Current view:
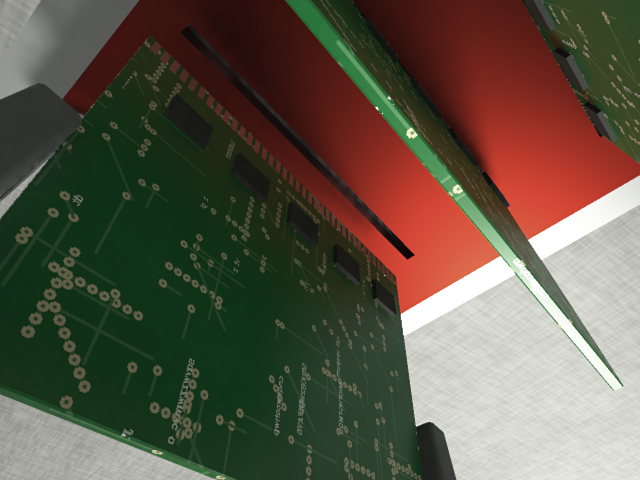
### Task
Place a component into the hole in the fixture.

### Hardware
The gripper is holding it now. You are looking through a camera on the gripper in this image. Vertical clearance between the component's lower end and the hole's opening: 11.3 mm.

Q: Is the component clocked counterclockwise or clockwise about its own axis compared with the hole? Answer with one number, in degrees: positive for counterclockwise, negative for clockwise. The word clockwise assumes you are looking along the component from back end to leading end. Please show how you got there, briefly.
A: Across its leading end, its midline runs from (155, 45) to (389, 273)
Matched to the hole, that would run from (149, 52) to (395, 270)
So it's rolled about 3° clockwise
So: -3
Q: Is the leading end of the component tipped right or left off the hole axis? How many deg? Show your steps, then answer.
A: Leading end at (295, 181)
50 mm back along its center line: (272, 410)
If it were straight, that would be at (279, 379)
The difference has a component of 6.8 px left
At about 7.94 px/mm, that's 6.8 / 7.94 = 0.9 mm
Its back end leans asin(0.9 / 50) = 1° that way, so its leading end points right
So: Right, 1 degree
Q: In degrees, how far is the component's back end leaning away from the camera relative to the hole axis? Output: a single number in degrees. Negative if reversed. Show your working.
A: If it were straight, the component would be seen about 28° from end-on
It's seen about 37° from end-on
Its back end leans 37 - 28 = 9° away from the camera, so its leading end points toward the camera
So: 9
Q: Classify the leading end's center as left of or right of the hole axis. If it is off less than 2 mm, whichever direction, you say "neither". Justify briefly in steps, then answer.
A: Leading end at (295, 181), hole at (315, 160)
Gap along the axis ≈ 11.3 mm
Pushed straight in, it lands at (297, 158)
Its miss has a component of 18.2 px left
Scale that way ≈ 4.3 px/mm
Offset = 18.2 / 4.3 = 4.2 mm
So: Left
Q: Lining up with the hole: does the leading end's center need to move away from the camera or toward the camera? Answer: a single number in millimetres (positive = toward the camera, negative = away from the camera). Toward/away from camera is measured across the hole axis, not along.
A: -0.3
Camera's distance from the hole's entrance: 10.6 cm
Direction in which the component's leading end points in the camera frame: [0.03, -0.69, 0.72]
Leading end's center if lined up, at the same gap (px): (315, 184)
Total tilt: 8 degrees
